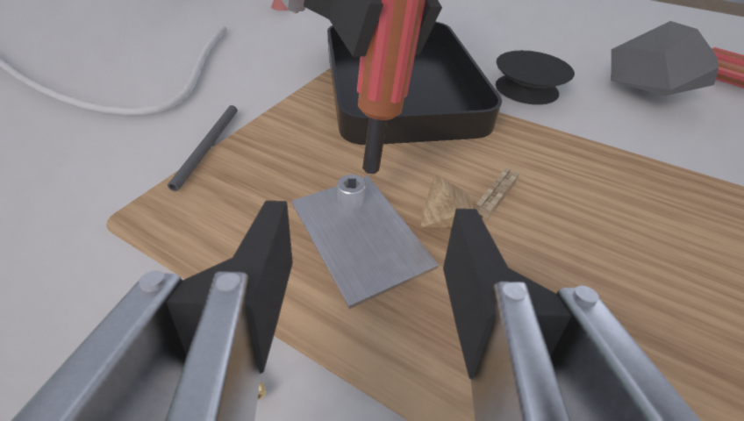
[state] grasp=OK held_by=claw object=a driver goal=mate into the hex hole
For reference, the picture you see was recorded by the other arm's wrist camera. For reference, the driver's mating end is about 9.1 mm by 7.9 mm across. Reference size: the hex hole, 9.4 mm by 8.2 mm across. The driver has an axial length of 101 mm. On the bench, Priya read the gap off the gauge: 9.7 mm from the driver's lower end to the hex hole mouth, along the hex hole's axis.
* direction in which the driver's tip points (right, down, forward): [-0.13, 0.79, 0.61]
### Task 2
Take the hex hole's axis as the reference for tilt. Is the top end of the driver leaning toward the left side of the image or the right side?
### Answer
Right side
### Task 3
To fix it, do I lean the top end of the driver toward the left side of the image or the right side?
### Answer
Left side
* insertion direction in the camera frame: [-0.03, 0.69, 0.72]
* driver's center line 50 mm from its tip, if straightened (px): (373, 83)
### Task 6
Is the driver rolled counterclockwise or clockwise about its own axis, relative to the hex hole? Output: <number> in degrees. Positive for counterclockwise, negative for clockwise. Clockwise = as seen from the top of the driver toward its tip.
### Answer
0
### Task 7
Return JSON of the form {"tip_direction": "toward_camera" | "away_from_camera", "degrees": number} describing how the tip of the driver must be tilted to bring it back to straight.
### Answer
{"tip_direction": "away_from_camera", "degrees": 9}
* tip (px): (370, 170)
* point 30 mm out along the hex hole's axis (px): (350, 138)
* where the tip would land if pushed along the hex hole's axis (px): (370, 183)
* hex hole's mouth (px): (351, 183)
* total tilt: 10°
